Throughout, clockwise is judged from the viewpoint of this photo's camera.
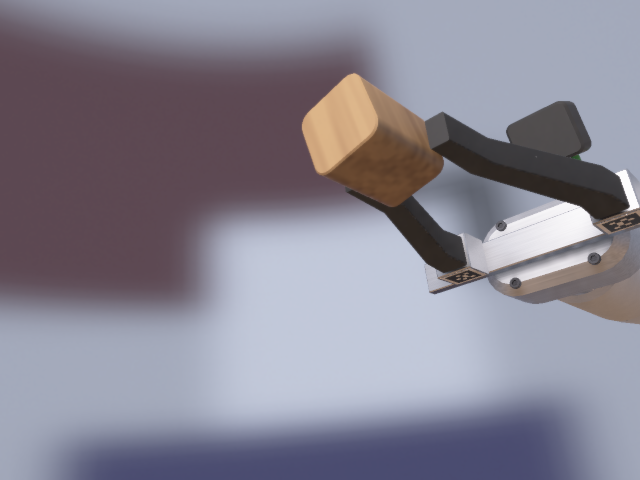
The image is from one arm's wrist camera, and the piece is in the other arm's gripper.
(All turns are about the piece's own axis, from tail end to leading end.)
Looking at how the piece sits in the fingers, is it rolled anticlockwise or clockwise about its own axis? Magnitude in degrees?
anticlockwise, 13°
